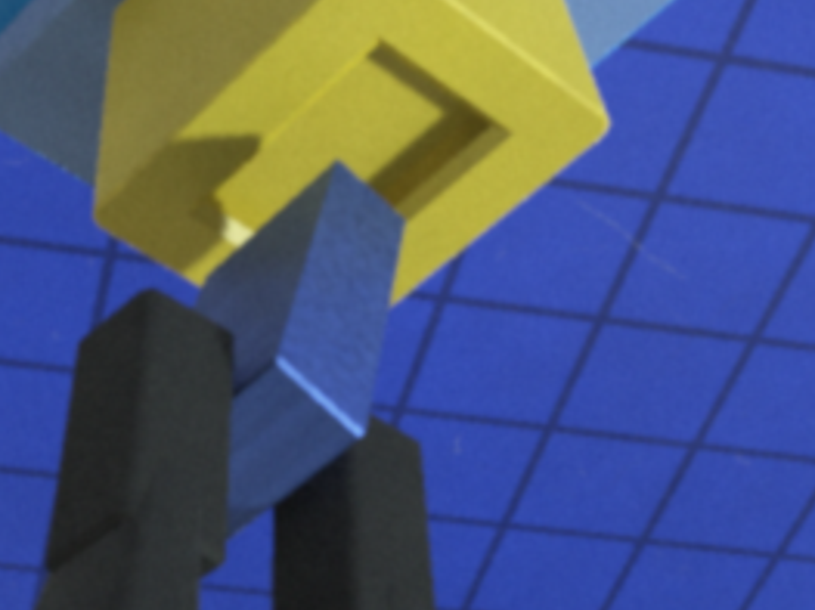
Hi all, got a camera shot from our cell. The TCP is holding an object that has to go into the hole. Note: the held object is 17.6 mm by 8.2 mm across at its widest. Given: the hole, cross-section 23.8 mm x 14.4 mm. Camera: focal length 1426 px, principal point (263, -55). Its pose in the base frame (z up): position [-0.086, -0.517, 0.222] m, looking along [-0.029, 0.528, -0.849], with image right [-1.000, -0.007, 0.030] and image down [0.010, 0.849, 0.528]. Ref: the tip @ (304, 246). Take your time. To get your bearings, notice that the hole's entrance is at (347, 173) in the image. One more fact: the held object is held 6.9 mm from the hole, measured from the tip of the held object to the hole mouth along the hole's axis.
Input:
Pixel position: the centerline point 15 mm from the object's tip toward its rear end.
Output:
(273, 345)
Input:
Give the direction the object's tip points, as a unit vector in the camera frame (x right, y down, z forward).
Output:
[0.19, -0.32, 0.93]
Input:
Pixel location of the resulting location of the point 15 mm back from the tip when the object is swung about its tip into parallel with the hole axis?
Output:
(314, 379)
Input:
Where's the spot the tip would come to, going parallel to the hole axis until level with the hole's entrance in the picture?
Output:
(300, 194)
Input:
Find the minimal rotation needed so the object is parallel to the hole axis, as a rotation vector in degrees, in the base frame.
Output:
[-12, -13, 0]
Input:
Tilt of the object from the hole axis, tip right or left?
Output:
Right
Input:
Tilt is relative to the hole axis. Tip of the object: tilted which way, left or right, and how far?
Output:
11.3° to the right
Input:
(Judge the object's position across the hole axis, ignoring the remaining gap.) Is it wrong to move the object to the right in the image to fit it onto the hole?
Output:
No
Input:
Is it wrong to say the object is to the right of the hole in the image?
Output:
Yes
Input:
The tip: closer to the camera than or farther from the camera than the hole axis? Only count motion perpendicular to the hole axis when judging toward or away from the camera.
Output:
Farther
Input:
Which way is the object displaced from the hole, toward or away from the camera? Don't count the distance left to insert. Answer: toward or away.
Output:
away
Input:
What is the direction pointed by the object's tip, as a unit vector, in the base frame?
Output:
[-0.22, 0.21, -0.95]
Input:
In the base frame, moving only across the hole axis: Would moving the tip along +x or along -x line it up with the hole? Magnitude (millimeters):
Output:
4 mm -x
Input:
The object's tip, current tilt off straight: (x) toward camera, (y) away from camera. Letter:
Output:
y
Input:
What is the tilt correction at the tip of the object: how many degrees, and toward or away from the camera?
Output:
13.8° toward the camera
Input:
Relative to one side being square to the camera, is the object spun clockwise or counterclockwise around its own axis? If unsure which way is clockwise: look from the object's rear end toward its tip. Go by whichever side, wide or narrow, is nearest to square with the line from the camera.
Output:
Clockwise
